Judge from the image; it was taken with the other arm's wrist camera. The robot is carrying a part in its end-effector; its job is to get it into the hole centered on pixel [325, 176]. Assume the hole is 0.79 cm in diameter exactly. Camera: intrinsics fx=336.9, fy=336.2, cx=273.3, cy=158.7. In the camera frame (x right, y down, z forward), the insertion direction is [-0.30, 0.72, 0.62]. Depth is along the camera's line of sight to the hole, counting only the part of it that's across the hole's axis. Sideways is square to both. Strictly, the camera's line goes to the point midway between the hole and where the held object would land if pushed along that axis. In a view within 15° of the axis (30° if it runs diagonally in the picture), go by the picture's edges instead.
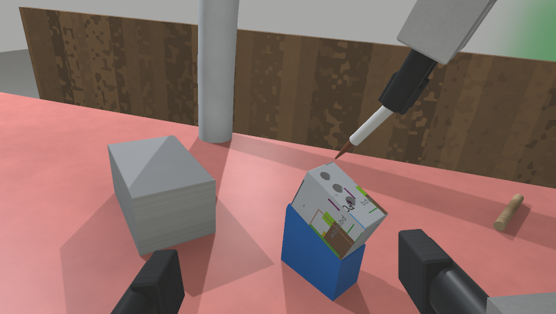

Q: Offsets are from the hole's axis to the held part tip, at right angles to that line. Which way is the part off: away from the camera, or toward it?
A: toward
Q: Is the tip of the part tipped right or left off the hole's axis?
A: left
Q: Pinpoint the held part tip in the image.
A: (335, 158)
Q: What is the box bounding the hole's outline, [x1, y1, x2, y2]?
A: [320, 171, 331, 180]
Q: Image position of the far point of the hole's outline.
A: (327, 173)
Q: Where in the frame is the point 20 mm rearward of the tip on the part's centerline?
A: (356, 138)
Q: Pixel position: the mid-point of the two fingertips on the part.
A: (395, 102)
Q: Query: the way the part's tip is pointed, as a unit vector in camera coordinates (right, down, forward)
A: [-0.49, 0.58, 0.65]
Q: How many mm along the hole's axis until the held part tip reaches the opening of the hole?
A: 22.4 mm
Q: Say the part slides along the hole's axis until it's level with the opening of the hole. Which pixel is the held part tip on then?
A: (321, 183)
